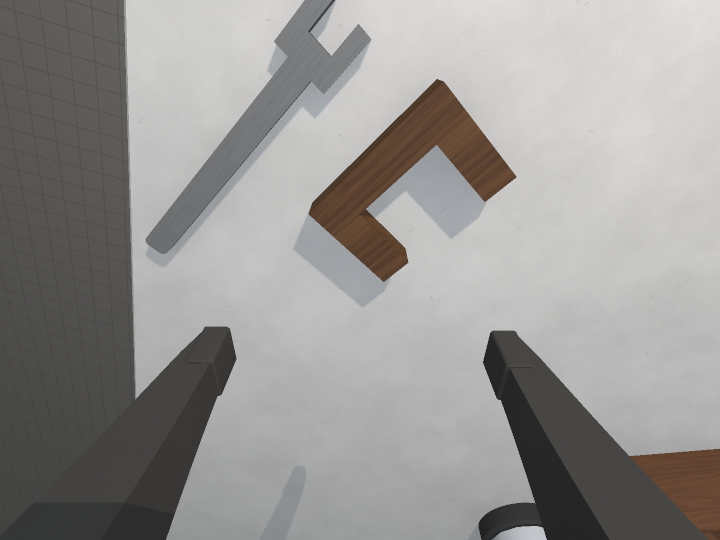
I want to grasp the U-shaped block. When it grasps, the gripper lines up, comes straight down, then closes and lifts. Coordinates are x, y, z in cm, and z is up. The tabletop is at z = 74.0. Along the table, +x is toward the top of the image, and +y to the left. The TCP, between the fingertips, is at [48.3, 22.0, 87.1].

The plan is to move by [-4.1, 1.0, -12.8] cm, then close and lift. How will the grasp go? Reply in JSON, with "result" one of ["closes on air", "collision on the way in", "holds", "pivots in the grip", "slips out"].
{"result": "slips out"}

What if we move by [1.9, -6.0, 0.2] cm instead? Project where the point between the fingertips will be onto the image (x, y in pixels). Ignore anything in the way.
[570, 301]

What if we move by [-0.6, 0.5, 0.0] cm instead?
[343, 358]

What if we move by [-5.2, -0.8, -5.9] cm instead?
[376, 342]

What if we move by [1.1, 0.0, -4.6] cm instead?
[360, 248]
